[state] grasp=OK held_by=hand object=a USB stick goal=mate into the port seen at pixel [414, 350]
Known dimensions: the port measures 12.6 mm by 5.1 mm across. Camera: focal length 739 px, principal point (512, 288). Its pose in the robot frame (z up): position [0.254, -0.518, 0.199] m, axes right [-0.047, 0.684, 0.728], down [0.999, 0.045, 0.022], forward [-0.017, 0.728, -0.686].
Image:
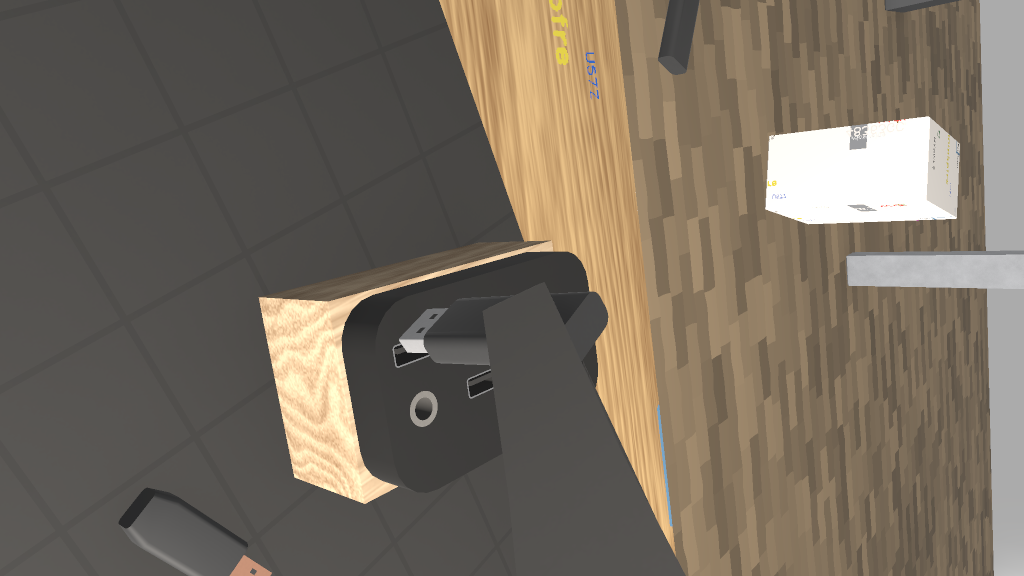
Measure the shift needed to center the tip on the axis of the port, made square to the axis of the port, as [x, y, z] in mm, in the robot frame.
[5.3, 3.0, 0.0]
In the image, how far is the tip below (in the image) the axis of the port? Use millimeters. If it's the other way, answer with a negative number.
-5.0
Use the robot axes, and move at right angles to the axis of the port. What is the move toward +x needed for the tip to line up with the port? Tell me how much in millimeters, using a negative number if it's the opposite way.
5.3
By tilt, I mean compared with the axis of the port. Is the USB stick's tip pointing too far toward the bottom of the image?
Yes
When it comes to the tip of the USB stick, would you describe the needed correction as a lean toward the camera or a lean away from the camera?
Toward
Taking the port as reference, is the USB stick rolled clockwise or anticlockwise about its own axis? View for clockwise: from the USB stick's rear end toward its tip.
Anticlockwise
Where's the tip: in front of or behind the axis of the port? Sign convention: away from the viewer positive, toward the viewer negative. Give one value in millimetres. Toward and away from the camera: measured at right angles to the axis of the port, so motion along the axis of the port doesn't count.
-3.4
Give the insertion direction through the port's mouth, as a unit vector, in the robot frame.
[0.00, 0.00, -1.00]
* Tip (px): (417, 330)
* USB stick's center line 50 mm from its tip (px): (571, 329)
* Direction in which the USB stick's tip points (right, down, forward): [-0.72, 0.04, 0.70]
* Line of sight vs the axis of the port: 40 degrees
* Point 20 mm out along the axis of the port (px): (467, 356)
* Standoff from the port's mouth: 4.4 mm
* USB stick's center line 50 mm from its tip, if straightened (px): (574, 345)
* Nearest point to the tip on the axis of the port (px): (425, 351)
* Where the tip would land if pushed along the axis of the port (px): (406, 329)
